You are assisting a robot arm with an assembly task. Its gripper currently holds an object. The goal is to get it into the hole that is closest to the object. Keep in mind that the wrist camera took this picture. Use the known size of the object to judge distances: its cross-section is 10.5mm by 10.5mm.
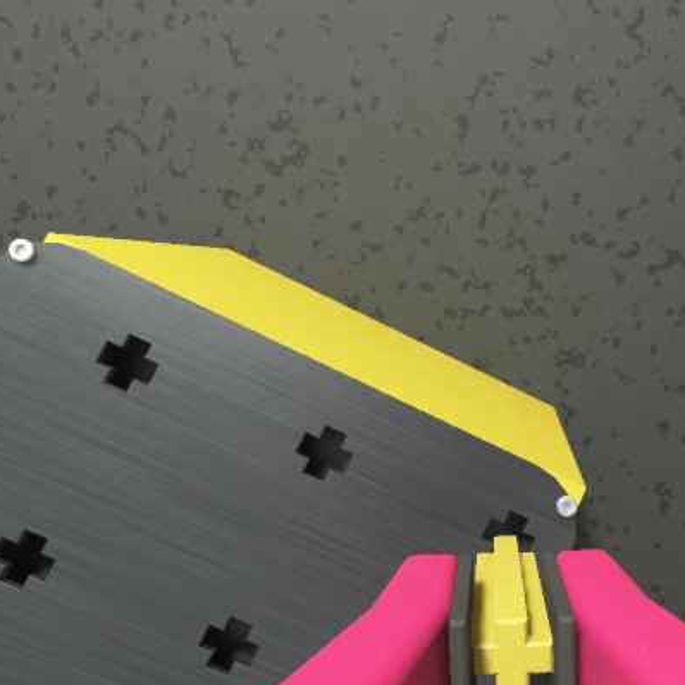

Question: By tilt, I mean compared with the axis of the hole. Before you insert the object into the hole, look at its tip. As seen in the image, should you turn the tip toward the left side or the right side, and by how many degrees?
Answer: The left side, 6 degrees

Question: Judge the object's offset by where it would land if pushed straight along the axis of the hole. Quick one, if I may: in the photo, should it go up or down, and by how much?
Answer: Up, 1.2 mm

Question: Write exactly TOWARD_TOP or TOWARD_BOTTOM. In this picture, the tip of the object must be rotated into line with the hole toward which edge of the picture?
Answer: TOWARD_BOTTOM

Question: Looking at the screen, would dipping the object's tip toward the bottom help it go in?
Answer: Yes

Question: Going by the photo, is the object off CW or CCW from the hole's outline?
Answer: It's off 27° CCW.

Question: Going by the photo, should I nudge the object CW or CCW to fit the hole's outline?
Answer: Nudge it 27° CW.

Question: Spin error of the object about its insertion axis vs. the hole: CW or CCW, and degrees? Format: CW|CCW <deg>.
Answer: CCW 27

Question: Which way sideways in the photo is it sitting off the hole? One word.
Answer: left
